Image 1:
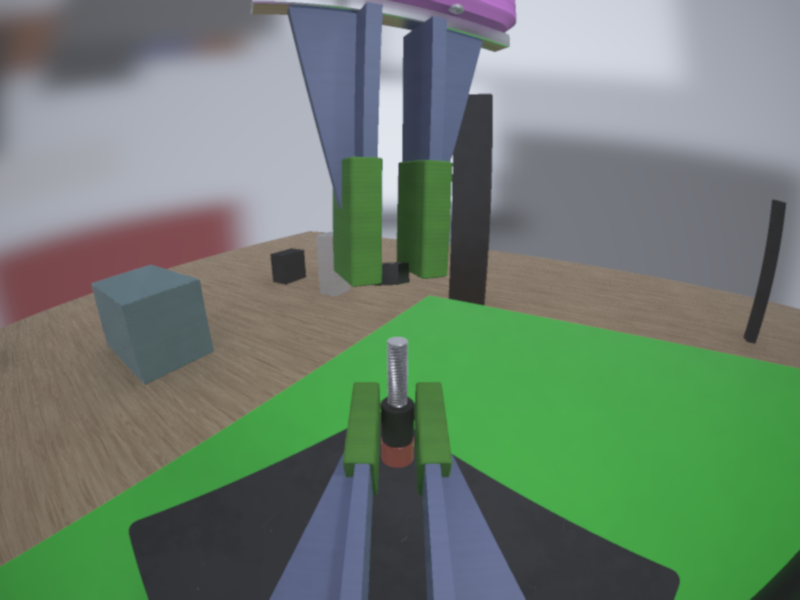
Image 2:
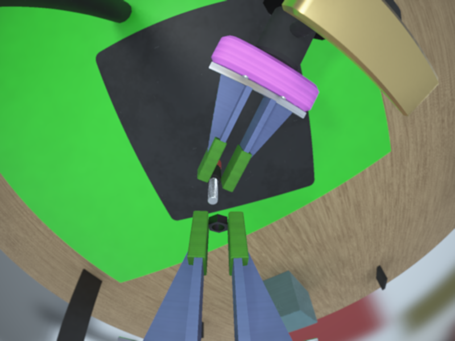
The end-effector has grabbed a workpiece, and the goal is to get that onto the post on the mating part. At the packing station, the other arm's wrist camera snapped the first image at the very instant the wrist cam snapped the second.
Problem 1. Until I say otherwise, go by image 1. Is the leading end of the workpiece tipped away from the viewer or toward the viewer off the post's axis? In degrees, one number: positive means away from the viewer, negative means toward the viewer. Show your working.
If it were straight, the workpiece would be seen about 76° from end-on
It's seen about 85° from end-on
Its tail end leans 85 - 76 = 9° away from the viewer, so its leading end points toward the viewer
Answer: -9
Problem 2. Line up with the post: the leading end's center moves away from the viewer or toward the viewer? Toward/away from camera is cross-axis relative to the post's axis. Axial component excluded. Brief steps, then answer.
Image 1: leading end at [387, 283], post at [397, 340]
Image 2: leading end at [218, 219], post at [212, 200]
Let g be the gap along the axis, d the offset away from image 1's camera, and s the offset to the right in image 1
s ≈ -3.3 mm
In image 1 it looks 19.0 mm out along the axis: 0.92 g + 0.4 d + 0.01 s = 19.0
In image 2 it looks 12.9 mm out along the axis: 0.67 g + 0.69 d - 0.27 s = 12.9
Solving: g = 22.7 mm, d = -4.6 mm
Answer: away
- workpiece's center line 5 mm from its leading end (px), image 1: [387, 268]
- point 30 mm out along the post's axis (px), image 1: [397, 259]
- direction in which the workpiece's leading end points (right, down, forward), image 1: [0.04, 0.99, 0.14]
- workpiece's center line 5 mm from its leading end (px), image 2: [218, 225]
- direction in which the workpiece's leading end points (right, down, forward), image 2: [0.01, -0.67, 0.75]
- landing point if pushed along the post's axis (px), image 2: [218, 198]
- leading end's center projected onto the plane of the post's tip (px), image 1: [388, 345]
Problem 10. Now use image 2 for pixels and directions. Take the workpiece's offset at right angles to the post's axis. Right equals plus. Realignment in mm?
-4.8 mm
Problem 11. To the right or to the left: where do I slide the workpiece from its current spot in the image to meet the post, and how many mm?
To the left, 4.8 mm
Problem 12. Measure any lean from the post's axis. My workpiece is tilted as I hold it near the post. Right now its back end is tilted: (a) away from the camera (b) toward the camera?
a
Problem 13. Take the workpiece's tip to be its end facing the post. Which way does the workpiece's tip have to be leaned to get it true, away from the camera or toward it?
Away
